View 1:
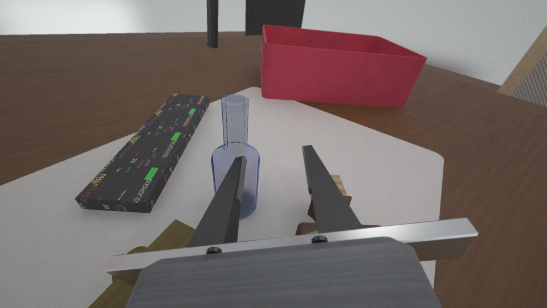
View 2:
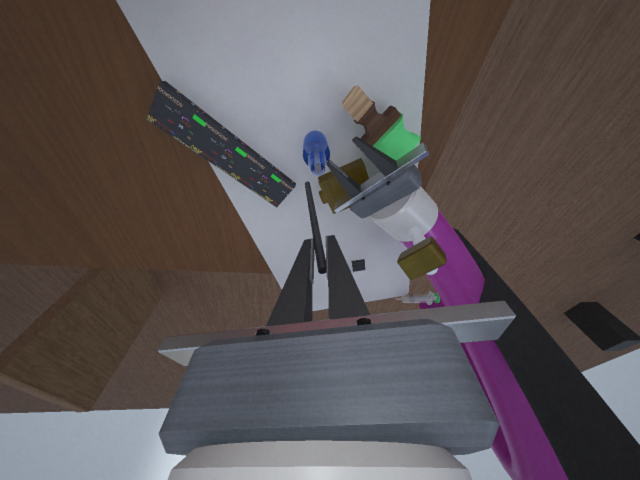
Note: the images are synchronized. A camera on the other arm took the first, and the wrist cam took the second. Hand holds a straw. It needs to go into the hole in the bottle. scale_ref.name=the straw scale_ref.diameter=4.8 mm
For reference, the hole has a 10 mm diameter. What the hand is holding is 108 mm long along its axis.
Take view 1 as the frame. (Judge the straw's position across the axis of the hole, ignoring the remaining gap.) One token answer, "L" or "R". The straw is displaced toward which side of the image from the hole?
L
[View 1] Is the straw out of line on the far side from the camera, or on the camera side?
On the far side from the camera, 6.3 mm.
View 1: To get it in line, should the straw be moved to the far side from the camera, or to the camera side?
To the camera side, 6.3 mm.
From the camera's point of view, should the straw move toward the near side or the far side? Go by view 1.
Toward the near side.
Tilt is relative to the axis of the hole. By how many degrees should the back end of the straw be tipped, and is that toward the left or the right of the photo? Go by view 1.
4°, toward the left.
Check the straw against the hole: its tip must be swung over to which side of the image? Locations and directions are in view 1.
Right
